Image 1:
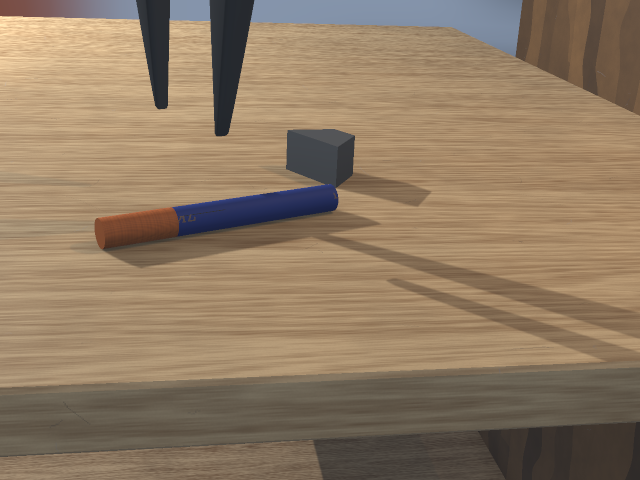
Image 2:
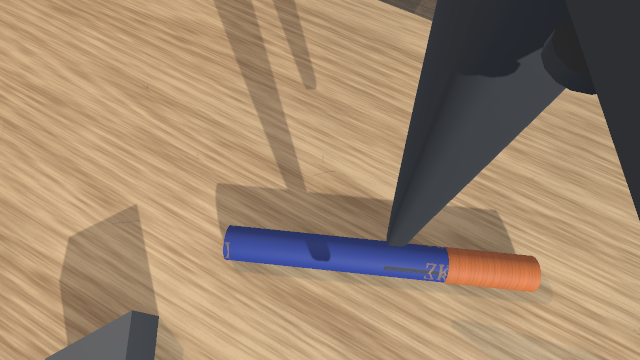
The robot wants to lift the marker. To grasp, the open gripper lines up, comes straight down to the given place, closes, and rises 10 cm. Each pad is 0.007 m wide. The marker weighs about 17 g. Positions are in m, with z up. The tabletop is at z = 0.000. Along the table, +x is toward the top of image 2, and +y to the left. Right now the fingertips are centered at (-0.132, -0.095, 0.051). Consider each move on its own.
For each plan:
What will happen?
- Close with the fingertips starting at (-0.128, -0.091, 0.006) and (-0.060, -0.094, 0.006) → It's held firmly, and lifts cleanly.
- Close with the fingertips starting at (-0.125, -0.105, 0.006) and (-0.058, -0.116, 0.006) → It's held firmly, and lifts cleanly.
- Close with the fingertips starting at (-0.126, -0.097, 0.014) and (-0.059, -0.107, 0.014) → It slips out of the fingers as they lift.
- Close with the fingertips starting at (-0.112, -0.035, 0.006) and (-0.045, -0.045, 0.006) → It's held firmly, and lifts cleanly.
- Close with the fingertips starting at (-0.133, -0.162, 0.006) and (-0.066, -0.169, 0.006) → It's held firmly, and lifts cleanly.
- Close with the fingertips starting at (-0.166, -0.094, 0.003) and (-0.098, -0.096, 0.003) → A finger hits the marker on the way in.
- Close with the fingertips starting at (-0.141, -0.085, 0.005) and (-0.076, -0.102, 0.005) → It's held firmly, and lifts cleanly.
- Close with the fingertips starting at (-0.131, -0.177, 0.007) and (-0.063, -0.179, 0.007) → The fingers miss it, and close on air.
